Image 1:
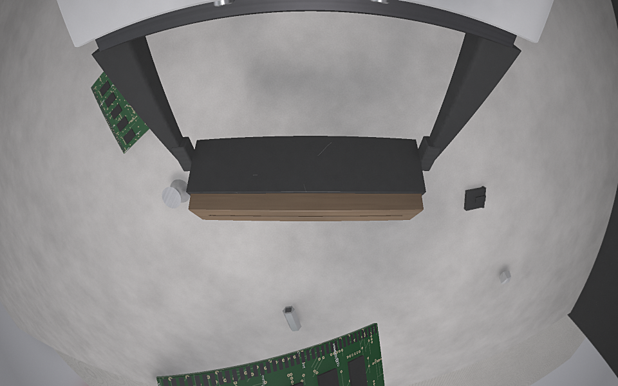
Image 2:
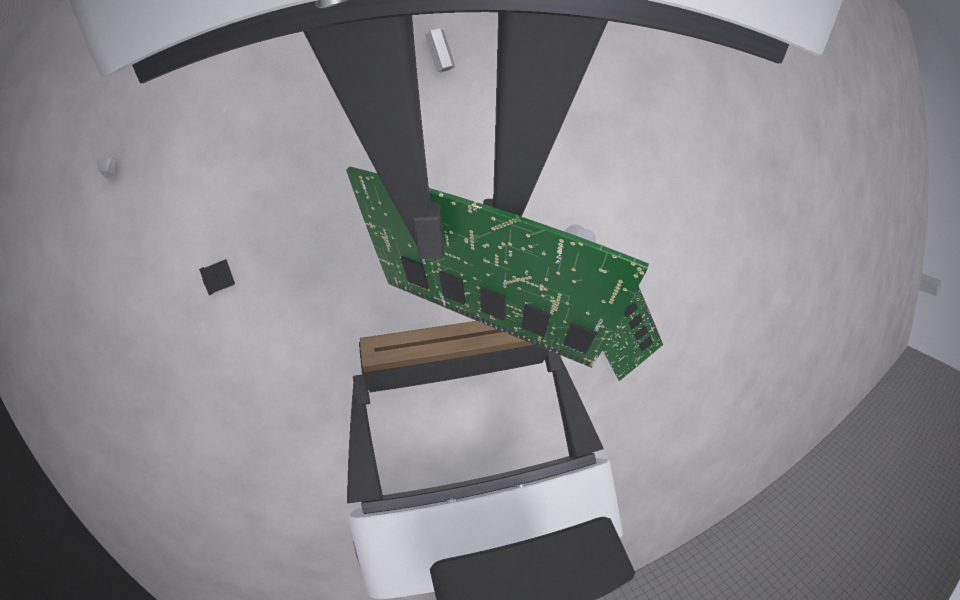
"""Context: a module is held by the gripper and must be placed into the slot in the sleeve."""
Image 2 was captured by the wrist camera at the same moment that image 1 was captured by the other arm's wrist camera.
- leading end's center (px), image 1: (294, 352)
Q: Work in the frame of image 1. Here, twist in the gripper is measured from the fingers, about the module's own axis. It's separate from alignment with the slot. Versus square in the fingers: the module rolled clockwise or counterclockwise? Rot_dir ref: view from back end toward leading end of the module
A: clockwise
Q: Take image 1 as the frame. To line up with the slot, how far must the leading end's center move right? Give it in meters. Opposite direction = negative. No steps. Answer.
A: 0.0034
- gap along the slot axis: 0.0474 m
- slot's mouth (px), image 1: (305, 216)
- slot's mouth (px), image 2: (458, 336)
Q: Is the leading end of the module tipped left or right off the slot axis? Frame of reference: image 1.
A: left
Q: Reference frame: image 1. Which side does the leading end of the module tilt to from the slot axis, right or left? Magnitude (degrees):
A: left, 7.6°
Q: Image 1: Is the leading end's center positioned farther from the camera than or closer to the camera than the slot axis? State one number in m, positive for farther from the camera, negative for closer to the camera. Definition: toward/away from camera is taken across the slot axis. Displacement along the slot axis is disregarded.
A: -0.0193
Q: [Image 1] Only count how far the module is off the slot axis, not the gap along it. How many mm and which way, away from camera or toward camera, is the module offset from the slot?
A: 19.3 mm toward the camera.
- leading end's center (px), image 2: (484, 322)
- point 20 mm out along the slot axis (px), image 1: (305, 267)
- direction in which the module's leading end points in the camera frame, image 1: [-0.13, -0.94, 0.33]
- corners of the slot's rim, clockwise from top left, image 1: (211, 215), (400, 215), (398, 216), (213, 216)
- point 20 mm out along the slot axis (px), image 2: (461, 315)
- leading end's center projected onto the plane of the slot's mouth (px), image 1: (295, 200)
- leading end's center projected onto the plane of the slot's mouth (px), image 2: (472, 373)
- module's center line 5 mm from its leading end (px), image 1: (296, 366)
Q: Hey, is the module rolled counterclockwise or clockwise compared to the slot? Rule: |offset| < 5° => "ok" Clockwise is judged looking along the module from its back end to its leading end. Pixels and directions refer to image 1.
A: clockwise
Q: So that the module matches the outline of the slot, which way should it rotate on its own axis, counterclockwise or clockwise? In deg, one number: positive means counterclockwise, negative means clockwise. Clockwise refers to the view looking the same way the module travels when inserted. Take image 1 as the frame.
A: 39.0
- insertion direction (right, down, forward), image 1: [0.00, -0.94, 0.34]
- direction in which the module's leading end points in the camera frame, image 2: [0.02, 0.51, 0.86]
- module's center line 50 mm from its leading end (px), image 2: (480, 222)
